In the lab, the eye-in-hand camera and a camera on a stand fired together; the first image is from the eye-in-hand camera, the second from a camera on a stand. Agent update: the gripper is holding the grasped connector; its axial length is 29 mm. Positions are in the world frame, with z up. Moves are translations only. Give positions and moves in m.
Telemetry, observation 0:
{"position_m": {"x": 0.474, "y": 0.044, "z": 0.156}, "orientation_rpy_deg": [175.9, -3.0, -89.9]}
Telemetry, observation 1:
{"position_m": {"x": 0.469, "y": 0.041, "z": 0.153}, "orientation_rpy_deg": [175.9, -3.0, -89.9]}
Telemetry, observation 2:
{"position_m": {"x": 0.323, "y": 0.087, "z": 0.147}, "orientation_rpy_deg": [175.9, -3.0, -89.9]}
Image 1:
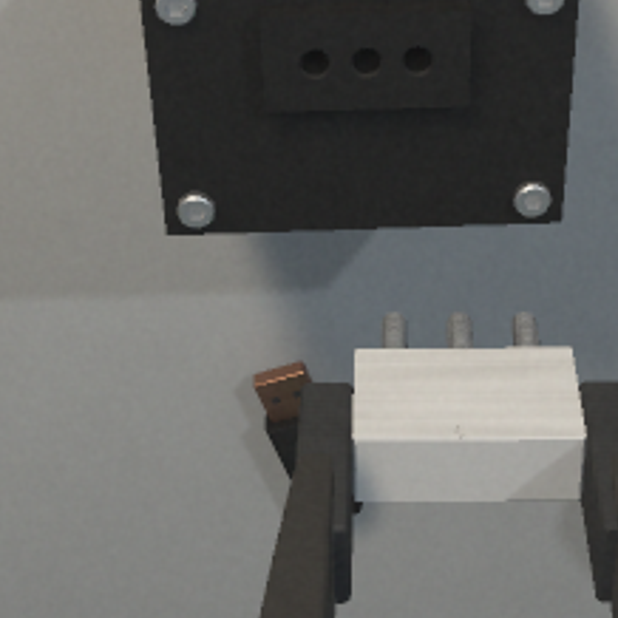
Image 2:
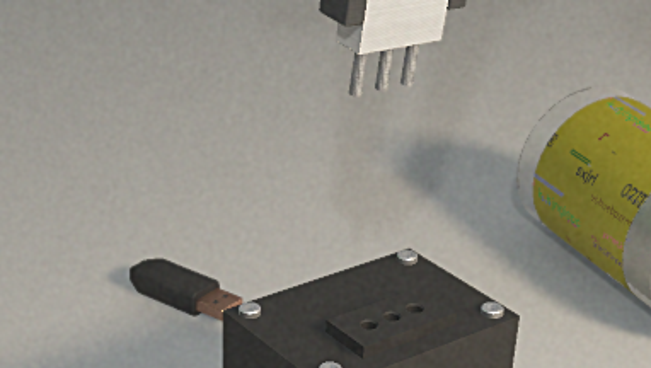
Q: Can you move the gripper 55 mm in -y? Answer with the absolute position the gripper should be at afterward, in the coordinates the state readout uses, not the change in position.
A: {"x": 0.323, "y": 0.032, "z": 0.147}

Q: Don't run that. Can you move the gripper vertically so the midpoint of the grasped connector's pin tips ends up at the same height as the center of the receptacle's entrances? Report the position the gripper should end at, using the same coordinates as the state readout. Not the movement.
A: {"x": 0.323, "y": 0.087, "z": 0.081}

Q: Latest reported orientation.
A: [175.9, -3.0, -89.9]
